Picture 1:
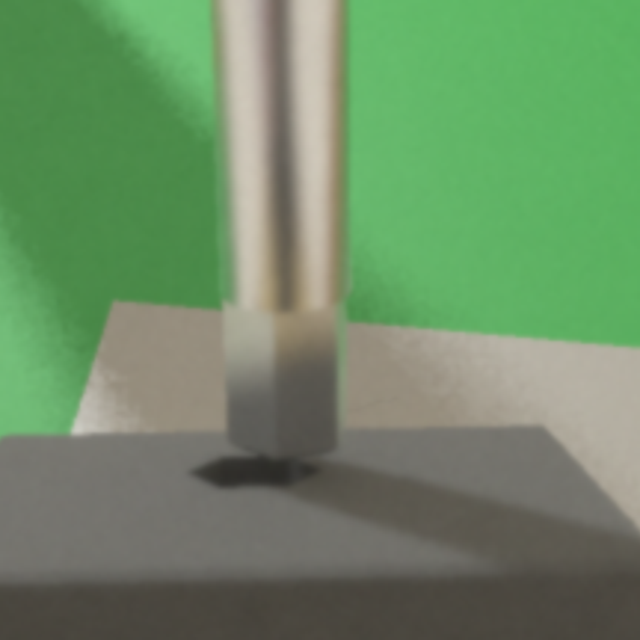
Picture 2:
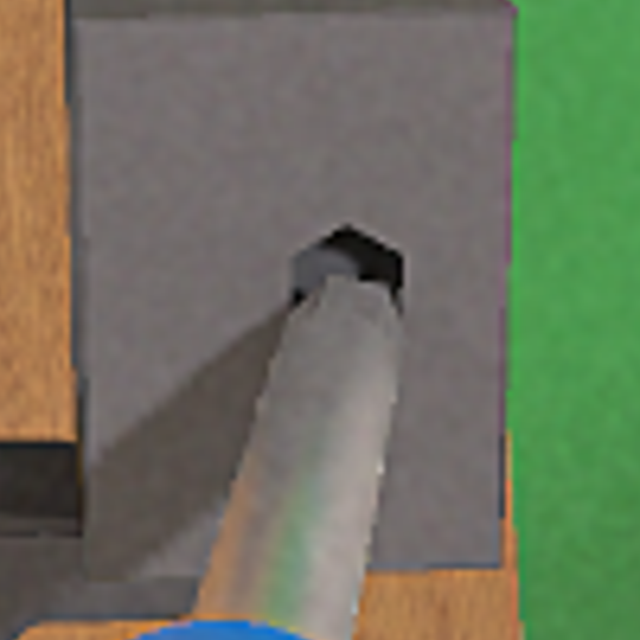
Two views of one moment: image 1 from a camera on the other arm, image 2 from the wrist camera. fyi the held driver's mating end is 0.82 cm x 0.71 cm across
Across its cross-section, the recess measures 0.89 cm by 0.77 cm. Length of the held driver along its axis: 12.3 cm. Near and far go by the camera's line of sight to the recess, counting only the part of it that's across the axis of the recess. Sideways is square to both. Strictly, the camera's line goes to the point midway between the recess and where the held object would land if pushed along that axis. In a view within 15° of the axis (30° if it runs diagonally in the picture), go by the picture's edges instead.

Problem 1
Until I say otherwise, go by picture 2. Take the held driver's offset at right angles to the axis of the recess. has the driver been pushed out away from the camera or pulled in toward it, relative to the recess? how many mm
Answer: pushed out away from the camera, 2.0 mm

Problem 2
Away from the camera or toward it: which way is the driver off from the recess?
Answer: away

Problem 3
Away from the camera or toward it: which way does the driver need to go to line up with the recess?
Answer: toward

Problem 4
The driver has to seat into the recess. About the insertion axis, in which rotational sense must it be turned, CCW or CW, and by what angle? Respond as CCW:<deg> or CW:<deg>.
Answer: CW:19

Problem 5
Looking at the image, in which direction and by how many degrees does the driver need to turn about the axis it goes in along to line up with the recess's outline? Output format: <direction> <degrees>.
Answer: clockwise 19

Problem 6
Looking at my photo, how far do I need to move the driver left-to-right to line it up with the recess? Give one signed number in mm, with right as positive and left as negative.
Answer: +0.9 mm

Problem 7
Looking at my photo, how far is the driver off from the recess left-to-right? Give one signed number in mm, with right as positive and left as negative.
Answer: -0.9 mm

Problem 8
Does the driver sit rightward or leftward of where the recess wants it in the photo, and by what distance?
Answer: Leftward, 0.9 mm

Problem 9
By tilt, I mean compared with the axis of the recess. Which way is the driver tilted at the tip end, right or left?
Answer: Right

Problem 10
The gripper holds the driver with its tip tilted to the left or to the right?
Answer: The tip is tilted to the right.

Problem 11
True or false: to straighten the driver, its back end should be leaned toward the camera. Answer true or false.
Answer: false

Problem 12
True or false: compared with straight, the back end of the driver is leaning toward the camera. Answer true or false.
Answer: true

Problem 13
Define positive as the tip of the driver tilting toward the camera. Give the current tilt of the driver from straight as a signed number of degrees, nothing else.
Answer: -5
